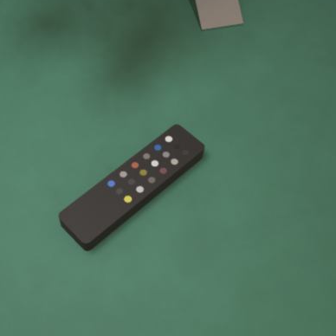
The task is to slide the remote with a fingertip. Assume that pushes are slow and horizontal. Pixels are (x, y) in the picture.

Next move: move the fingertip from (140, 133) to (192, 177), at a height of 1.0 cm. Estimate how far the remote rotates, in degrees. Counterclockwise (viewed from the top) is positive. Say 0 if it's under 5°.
-37
